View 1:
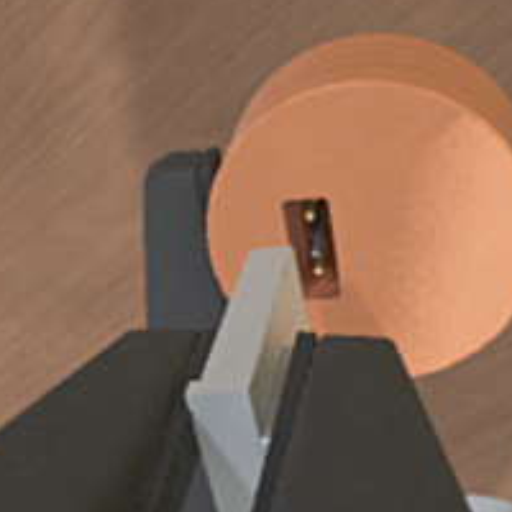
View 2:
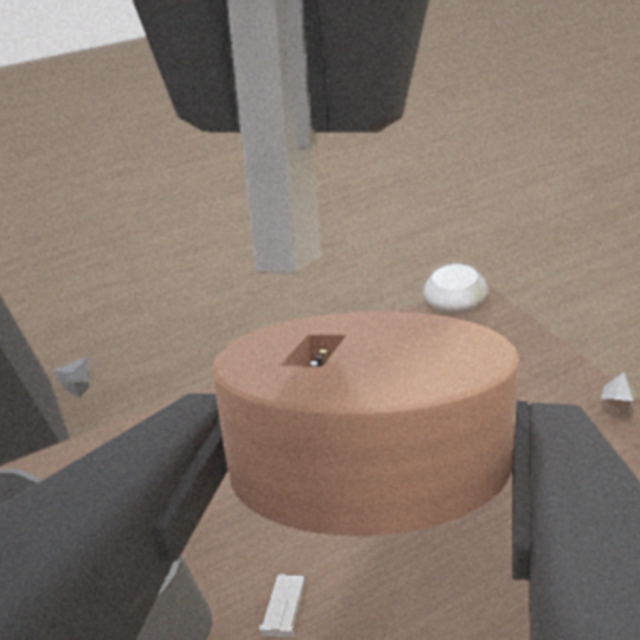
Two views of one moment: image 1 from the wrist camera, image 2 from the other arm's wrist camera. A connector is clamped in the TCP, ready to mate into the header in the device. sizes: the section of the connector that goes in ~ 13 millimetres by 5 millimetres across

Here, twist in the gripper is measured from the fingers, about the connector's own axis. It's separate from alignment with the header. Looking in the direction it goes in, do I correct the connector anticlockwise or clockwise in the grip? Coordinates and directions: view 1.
clockwise
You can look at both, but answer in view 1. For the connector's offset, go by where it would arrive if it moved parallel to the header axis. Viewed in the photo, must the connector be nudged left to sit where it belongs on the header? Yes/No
No
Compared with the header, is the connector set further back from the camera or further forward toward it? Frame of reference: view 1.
Further back
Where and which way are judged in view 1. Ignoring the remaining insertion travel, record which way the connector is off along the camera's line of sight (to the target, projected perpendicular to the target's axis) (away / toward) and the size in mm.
Away, 0.8 mm
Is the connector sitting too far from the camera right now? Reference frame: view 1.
Yes
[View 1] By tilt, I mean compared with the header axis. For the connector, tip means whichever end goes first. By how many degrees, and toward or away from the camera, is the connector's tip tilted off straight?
2 degrees, away from the camera.
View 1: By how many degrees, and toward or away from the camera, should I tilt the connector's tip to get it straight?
2 degrees, toward the camera.
